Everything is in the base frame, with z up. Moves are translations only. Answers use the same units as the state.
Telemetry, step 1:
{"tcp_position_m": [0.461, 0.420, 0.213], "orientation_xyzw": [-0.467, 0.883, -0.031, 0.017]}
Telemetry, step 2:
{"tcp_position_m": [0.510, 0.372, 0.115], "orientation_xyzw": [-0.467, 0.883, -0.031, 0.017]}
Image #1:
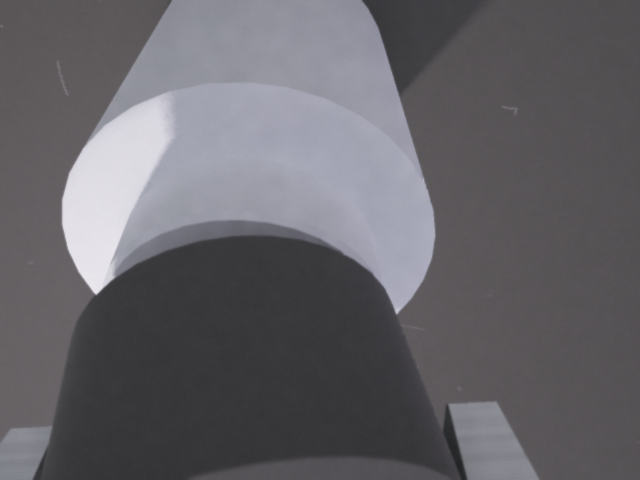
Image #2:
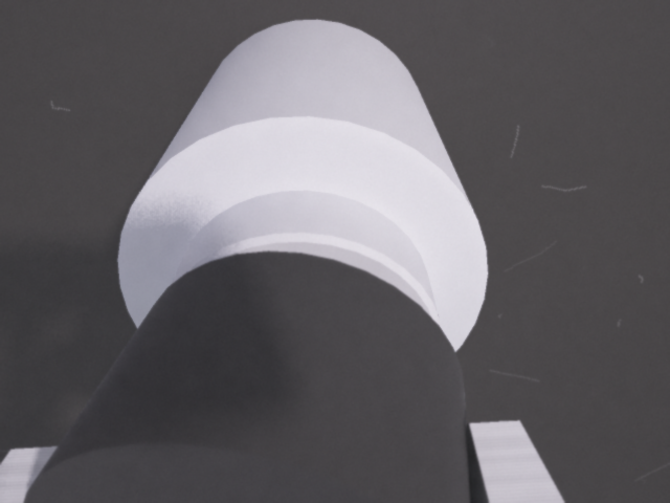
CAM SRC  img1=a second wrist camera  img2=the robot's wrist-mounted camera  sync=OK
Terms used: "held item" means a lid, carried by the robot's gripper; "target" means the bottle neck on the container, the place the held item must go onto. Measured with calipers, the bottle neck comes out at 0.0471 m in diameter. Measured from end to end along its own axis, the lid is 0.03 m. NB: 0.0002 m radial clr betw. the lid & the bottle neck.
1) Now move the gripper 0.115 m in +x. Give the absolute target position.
[0.625, 0.372, 0.115]
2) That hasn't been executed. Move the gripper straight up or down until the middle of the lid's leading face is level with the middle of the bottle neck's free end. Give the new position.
[0.510, 0.372, 0.109]
